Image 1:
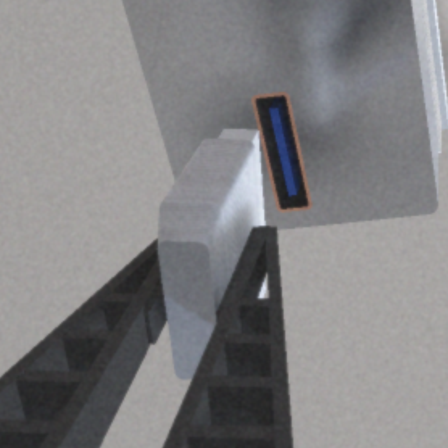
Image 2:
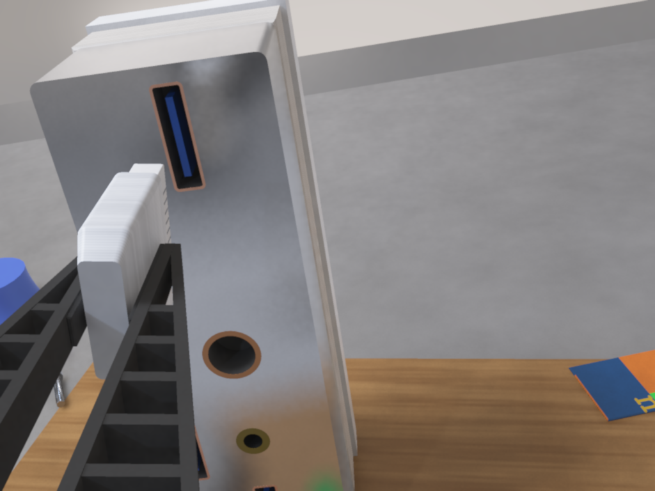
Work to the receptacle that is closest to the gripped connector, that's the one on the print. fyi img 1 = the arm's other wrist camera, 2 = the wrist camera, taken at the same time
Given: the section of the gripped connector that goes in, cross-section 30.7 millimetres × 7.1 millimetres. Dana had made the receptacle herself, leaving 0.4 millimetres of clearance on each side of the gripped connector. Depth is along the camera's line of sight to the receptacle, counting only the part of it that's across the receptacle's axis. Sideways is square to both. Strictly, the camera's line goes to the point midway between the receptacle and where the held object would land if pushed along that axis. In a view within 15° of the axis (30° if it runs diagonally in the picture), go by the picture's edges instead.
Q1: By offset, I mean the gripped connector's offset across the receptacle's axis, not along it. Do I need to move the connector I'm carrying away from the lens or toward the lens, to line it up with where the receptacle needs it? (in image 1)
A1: I need to move it away from the lens.

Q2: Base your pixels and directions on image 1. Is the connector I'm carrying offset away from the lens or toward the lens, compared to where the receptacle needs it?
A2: It's offset toward the lens.

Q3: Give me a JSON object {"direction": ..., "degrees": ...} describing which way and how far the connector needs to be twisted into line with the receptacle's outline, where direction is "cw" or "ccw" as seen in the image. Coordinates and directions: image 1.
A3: {"direction": "ccw", "degrees": 8.8}

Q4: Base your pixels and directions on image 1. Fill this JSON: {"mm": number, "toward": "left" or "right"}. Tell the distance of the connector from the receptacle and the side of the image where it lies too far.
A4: {"mm": 4, "toward": "left"}

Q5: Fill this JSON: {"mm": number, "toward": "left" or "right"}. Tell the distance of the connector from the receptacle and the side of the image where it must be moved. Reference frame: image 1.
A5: {"mm": 4, "toward": "right"}

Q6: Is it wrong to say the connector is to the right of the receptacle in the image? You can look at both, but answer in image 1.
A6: Yes
